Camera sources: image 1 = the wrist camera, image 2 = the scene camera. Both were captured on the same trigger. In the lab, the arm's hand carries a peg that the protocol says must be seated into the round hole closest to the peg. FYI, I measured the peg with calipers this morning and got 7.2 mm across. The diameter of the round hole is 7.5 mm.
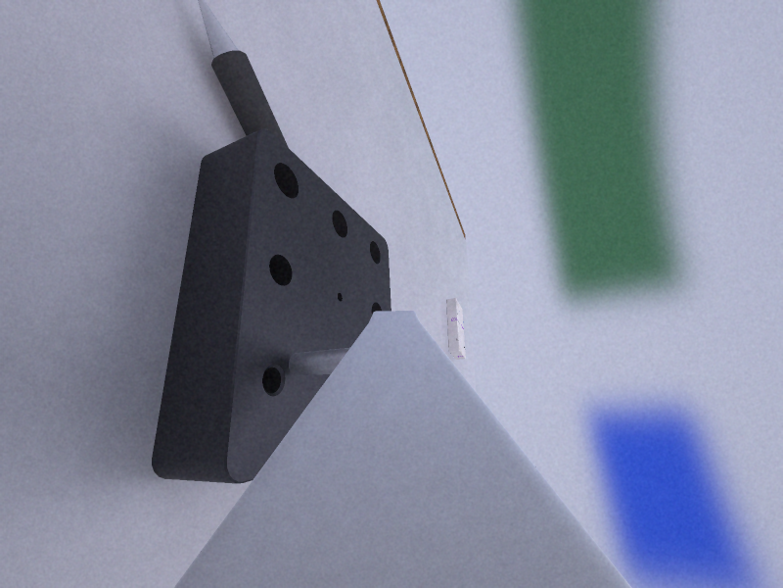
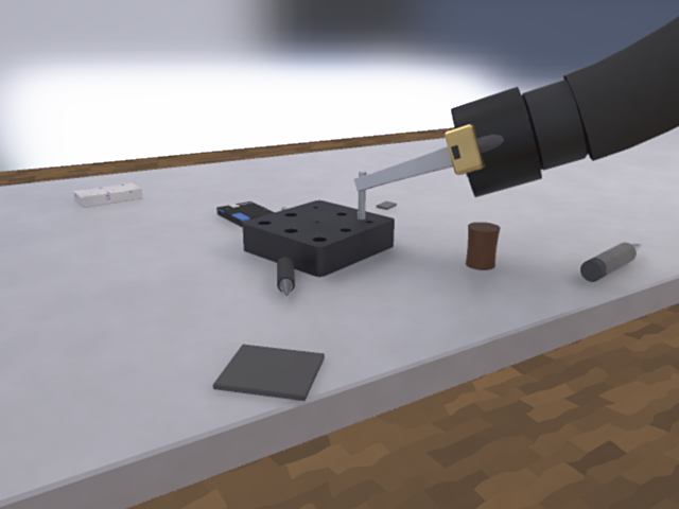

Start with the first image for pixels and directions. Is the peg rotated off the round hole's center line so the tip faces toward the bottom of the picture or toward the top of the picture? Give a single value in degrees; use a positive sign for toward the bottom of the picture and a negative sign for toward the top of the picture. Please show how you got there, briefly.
Tip at [296, 364]
10 mm back along its center line: [323, 362]
If it were straight, that would be at [323, 361]
The difference has a component of 0.8 px toward the bottom of the picture
At about 3.39 px/mm, that's 0.8 / 3.39 = 0.2 mm
Its tail end leans asin(0.2 / 10) = 1° that way, so its tip points toward the top of the picture
So: -1

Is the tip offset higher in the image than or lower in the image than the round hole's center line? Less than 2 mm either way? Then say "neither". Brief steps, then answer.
Tip at [296, 364], round hole at [274, 379]
Gap along the axis ≈ 2.8 mm
Pushed straight in, it lands at [289, 365]
Its miss has a component of 13.1 px toward the top of the picture
Scale that way ≈ 3.36 px/mm
Offset = 13.1 / 3.36 = 3.9 mm
So: higher

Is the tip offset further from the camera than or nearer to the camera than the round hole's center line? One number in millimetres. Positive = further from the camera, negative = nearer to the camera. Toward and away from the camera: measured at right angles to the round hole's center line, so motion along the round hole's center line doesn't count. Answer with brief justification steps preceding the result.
The first image: tip at [296, 364], round hole at [274, 379]
The second image: tip at [361, 218], round hole at [369, 221]
Let g be the gap along the axis, d the offset away from the first image's camera, and s the offset downward in the first image
s ≈ -3.9 mm
In the first image it looks 6.6 mm out along the axis: 0.73 g + 0.69 d + 0.02 s = 6.6
In the second image it looks -7.7 mm across the axis (right is positive): -0.86 d + 0.51 s = -7.7
Solving: g = 2.9 mm, d = 6.6 mm
So: 6.6

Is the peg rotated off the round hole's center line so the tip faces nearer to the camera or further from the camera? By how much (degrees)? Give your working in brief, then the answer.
Tip at [296, 364]
10 mm back along its center line: [323, 362]
If it were straight, that would be at [323, 361]
The difference has a component of 0.2 px further from the camera
At about 1.98 px/mm, that's 0.2 / 1.98 = 0.1 mm
Its tail end leans asin(0.1 / 10) = 1° that way, so its tip points nearer to the camera
So: 1° nearer
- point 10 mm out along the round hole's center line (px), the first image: [301, 377]
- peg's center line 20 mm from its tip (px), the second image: [361, 197]
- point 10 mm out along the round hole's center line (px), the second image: [369, 211]
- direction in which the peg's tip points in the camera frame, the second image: [-0.02, 0.94, 0.33]
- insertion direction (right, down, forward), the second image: [-0.01, 0.94, 0.35]
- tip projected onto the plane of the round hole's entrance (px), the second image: [361, 221]
